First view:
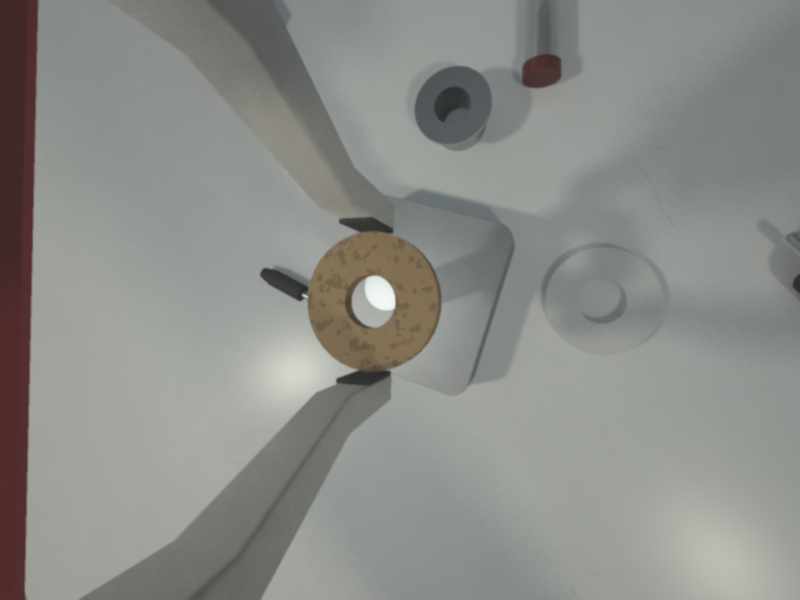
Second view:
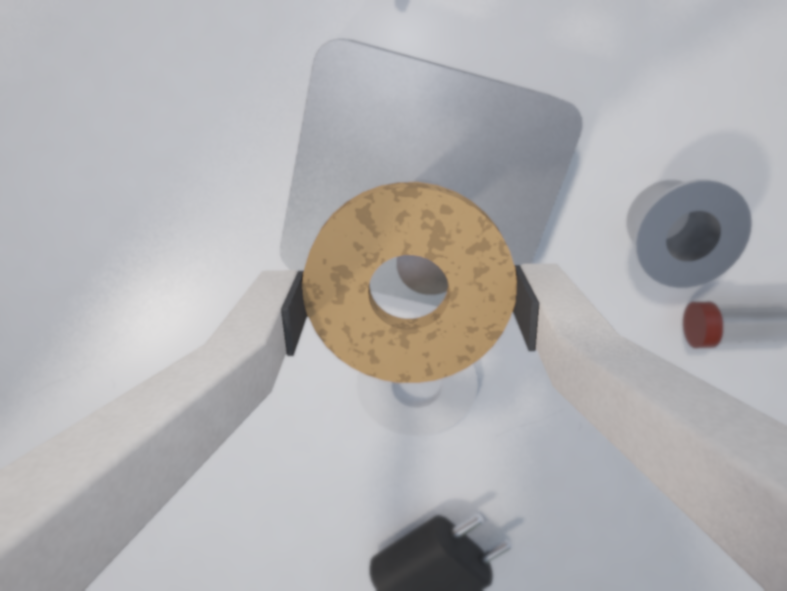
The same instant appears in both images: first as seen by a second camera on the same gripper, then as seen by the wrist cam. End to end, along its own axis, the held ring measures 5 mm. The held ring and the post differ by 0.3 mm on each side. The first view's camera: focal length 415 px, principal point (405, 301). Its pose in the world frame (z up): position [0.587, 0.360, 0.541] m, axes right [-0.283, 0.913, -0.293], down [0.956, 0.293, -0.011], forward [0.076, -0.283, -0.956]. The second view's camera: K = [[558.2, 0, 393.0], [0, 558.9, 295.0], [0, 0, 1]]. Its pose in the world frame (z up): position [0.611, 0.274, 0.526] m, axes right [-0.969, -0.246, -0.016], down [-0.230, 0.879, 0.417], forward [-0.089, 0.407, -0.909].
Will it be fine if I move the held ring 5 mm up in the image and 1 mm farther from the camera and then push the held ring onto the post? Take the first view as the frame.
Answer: Yes. It's already straight, so go ahead.
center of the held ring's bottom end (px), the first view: (375, 301)
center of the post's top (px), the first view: (386, 286)
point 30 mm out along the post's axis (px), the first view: (346, 281)
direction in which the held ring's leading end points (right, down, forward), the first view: [0.29, 0.00, 0.96]
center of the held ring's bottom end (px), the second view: (408, 283)
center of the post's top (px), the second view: (431, 263)
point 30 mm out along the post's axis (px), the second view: (439, 329)
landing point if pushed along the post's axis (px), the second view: (408, 264)
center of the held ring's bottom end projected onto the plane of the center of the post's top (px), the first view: (386, 301)
